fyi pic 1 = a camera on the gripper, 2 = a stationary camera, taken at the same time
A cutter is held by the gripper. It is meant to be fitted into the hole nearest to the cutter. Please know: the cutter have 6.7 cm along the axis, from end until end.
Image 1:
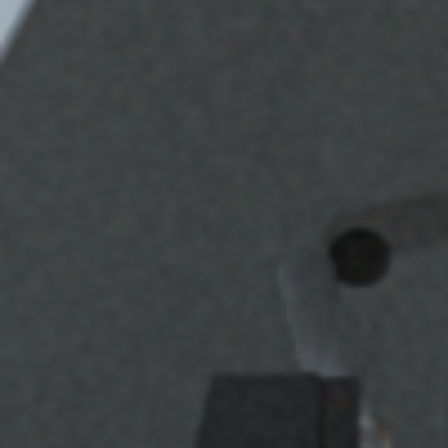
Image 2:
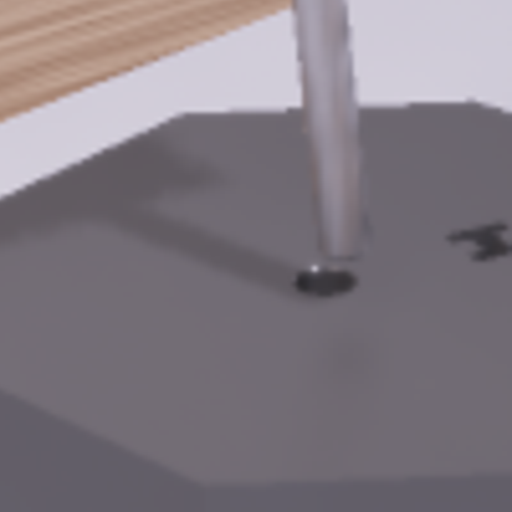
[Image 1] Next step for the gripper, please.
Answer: Tilt the cutter's back end 7.3° to the left, pivoting on its leading end. Shift the cutter 4.2 mm to the right and 0.8 mm further from the camera. Then guide it straight in.
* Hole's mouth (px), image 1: (359, 259)
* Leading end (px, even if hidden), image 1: (305, 271)
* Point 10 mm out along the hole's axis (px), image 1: (360, 310)
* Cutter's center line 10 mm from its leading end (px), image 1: (320, 324)
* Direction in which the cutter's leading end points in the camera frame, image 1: [-0.14, -0.49, 0.86]
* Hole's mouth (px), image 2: (325, 280)
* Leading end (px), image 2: (345, 252)
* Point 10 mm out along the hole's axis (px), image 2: (322, 170)
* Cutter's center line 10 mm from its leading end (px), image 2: (333, 135)
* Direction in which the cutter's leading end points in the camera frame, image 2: [0.12, 0.97, 0.23]
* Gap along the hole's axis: 4.5 mm
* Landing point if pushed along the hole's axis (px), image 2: (347, 302)
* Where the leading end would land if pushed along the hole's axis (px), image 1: (306, 248)

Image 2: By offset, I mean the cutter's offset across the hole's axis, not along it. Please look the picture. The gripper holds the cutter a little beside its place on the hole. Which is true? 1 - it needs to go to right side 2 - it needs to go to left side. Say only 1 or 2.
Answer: 2

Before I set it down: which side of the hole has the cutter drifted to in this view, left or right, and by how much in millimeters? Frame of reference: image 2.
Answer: Right, 1.7 millimeters
